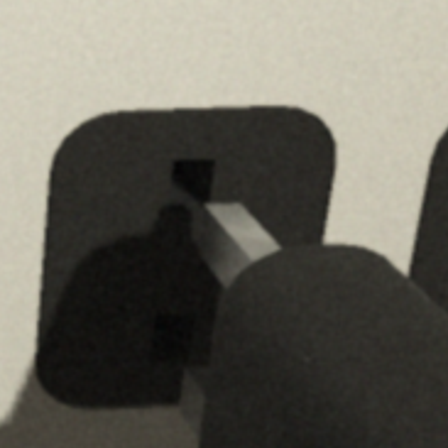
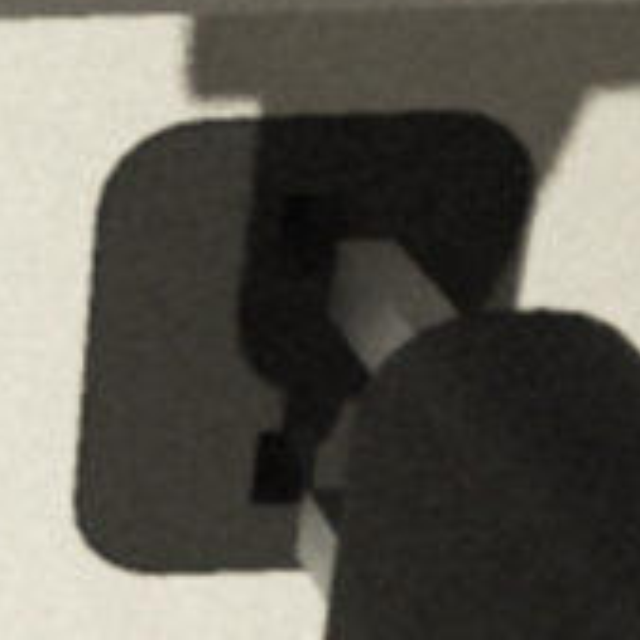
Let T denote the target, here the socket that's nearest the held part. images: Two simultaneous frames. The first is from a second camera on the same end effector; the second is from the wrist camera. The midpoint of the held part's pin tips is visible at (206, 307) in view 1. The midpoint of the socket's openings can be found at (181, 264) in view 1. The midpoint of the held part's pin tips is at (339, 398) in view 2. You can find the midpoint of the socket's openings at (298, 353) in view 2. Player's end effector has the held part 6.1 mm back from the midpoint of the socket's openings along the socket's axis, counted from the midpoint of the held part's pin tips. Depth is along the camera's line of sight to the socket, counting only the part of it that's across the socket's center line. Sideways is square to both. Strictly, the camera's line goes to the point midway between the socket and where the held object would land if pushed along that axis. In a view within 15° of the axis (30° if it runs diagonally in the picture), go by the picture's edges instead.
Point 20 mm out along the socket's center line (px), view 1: (277, 395)
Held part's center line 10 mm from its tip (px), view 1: (255, 373)
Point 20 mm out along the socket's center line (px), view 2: (446, 560)
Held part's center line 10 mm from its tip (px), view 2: (414, 502)
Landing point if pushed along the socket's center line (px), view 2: (299, 343)
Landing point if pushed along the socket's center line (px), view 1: (180, 271)
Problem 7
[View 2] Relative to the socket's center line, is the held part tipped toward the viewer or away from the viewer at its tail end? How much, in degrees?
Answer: 0°
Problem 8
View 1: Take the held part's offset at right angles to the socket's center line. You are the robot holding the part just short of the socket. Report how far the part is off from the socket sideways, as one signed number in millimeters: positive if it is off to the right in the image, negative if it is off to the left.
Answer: -1 mm
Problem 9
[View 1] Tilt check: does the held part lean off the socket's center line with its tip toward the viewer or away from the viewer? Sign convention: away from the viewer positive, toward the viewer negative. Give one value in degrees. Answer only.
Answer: 0
